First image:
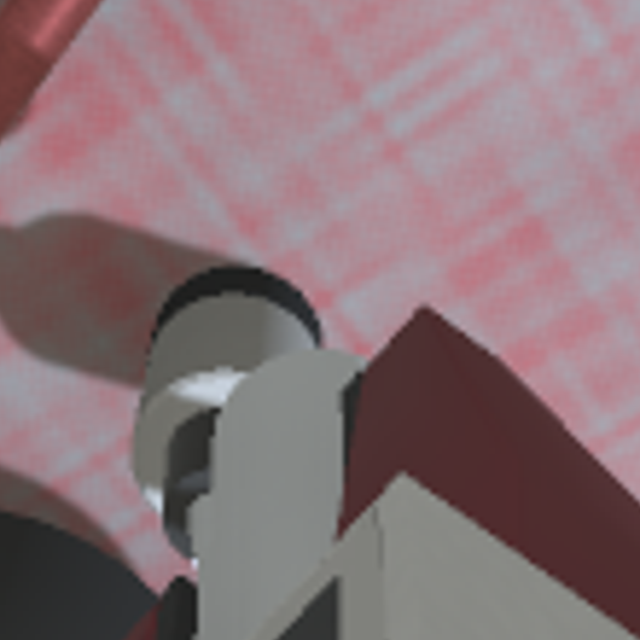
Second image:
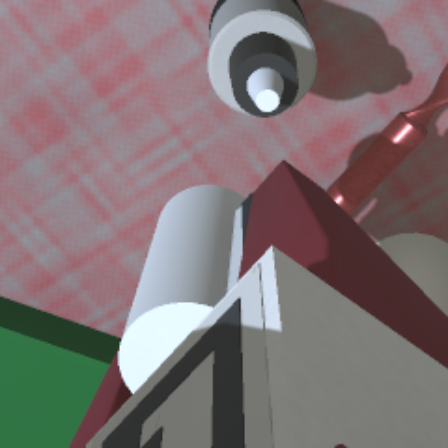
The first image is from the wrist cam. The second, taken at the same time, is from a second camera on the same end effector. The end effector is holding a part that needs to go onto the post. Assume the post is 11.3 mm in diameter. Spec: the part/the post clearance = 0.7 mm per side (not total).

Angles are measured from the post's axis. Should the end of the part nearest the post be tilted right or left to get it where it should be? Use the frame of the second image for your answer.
left
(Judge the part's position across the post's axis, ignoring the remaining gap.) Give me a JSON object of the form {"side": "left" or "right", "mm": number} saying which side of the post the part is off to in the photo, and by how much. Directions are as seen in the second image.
{"side": "left", "mm": 9.1}
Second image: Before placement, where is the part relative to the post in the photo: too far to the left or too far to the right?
It's too far to the left.
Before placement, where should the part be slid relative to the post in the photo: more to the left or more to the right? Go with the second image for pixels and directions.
It should be slid more to the right.
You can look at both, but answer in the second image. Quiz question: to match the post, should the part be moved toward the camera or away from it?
Toward it
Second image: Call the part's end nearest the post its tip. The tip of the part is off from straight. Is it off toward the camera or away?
away
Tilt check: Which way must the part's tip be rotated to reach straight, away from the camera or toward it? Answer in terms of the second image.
The tip must be rotated 2° toward the camera.
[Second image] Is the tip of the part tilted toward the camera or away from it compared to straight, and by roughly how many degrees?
Away from the camera, 2°
